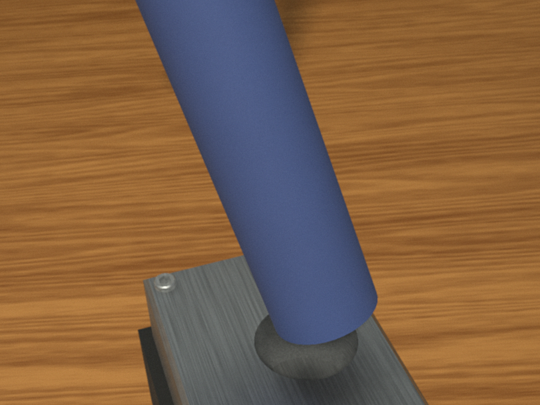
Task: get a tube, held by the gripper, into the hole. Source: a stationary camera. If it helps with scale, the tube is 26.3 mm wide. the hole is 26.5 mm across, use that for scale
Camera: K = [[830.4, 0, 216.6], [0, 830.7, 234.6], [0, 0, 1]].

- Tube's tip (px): x=325, y=309
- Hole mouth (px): x=305, y=339
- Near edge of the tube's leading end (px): x=322, y=343
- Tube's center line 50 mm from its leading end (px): x=255, y=129
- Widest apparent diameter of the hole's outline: 104 px
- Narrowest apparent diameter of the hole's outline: 77 px
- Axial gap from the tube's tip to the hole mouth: 12 mm
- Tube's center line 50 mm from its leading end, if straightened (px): x=328, y=140
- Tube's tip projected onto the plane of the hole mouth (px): x=324, y=343
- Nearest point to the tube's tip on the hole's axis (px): x=305, y=306
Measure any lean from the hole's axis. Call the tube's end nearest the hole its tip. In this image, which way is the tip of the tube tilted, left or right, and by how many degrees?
Right, 18 degrees
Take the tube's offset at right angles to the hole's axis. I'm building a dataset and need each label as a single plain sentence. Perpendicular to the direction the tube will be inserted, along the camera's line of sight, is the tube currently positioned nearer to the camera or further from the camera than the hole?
It is positioned nearer to the camera.
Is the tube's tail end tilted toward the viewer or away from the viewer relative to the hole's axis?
Away
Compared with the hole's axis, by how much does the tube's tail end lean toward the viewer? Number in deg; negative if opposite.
-11
